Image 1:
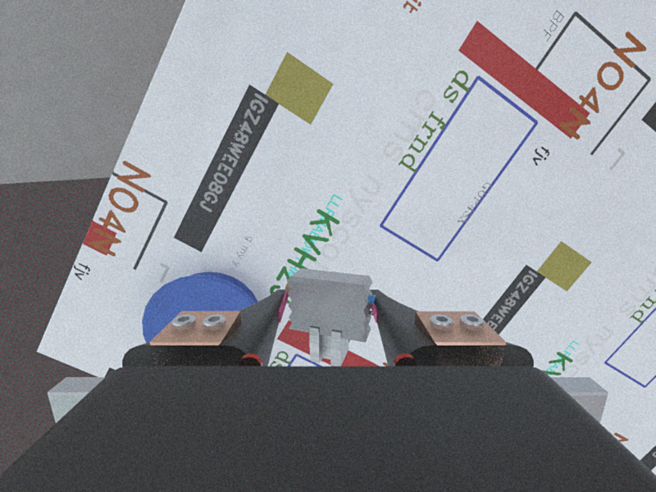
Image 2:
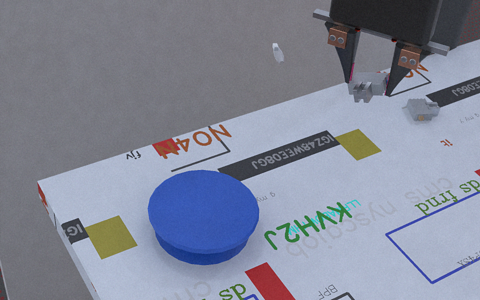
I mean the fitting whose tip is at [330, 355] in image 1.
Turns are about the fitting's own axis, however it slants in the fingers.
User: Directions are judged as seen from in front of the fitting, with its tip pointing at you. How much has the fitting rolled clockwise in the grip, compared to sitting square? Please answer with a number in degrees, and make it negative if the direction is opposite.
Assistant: -19
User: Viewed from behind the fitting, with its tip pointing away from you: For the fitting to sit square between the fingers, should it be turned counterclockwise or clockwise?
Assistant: counterclockwise
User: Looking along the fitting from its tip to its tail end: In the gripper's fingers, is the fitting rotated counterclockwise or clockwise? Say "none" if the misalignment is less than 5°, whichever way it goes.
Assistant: counterclockwise
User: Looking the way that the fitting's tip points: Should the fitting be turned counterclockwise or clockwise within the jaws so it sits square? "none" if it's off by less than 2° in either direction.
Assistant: counterclockwise
